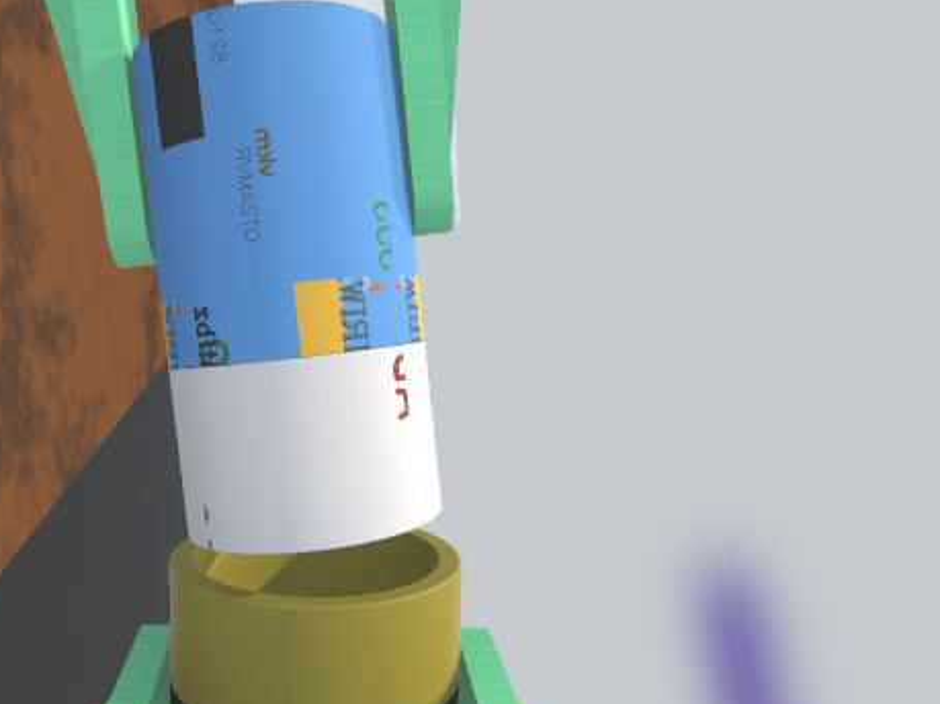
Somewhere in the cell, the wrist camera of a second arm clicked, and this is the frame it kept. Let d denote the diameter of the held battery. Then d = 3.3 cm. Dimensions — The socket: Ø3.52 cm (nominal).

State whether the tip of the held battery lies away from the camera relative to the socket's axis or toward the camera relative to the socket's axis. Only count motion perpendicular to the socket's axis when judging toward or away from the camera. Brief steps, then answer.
Tip at [315, 520], socket at [316, 552]
Gap along the axis ≈ 7.2 mm
Pushed straight in, it lands at [315, 573]
Its miss has a component of 21.6 px toward the camera
Scale that way ≈ 2.38 px/mm
Offset = 21.6 / 2.38 = 9.1 mm
So: Toward

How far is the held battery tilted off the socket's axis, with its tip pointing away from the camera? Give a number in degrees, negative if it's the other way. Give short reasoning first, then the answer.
If it were straight, the held battery would be seen about 74° from end-on
It's seen about 77° from end-on
Its rear end leans 77 - 74 = 3° away from the camera, so its tip points toward the camera
So: -3

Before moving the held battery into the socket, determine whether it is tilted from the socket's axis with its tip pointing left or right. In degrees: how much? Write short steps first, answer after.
Tip at [315, 520]
50 mm back along its center line: [273, 136]
If it were straight, that would be at [320, 130]
The difference has a component of 48.0 px left
At about 7.9 px/mm, that's 48.0 / 7.9 = 6.1 mm
Its rear end leans asin(6.1 / 50) = 7° that way, so its tip points right
So: 7° right
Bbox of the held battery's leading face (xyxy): [189, 492, 441, 556]
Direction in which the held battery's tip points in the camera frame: [0.11, 0.99, 0.05]
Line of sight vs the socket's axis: 72°
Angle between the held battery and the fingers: 0°
